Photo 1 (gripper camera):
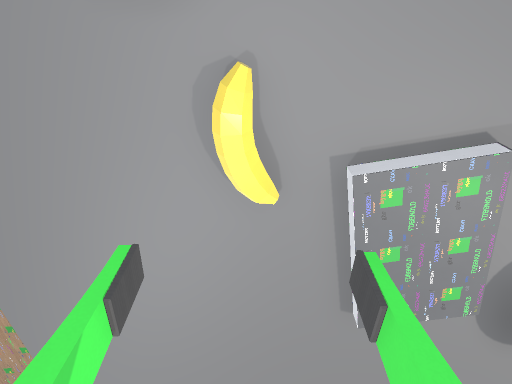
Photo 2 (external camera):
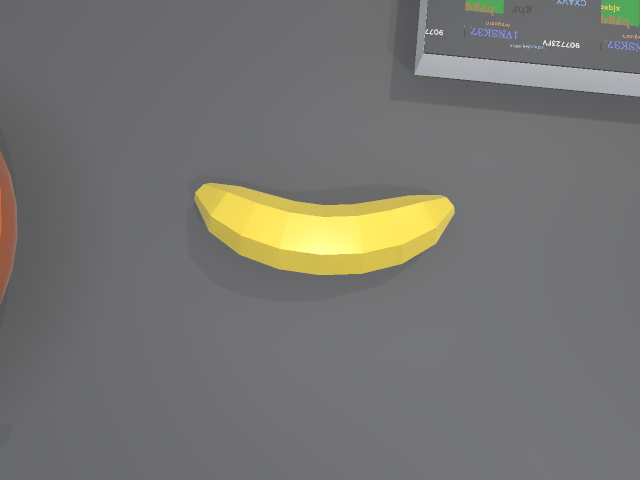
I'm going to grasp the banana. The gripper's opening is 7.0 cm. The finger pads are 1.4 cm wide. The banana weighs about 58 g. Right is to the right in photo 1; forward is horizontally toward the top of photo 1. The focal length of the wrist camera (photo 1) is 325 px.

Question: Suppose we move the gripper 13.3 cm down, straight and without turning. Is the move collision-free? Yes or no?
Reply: Yes

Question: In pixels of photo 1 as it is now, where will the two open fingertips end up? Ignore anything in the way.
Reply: (201, 131) and (302, 135)

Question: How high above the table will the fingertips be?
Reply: 4.3 cm

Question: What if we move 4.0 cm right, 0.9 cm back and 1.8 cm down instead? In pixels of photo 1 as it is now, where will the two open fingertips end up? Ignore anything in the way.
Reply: (260, 248) and (437, 253)

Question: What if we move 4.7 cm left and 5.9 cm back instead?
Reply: (53, 369) and (221, 372)

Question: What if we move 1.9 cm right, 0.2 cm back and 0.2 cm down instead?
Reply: (201, 261) and (406, 267)

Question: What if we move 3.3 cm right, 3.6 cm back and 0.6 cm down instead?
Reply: (244, 319) and (417, 323)
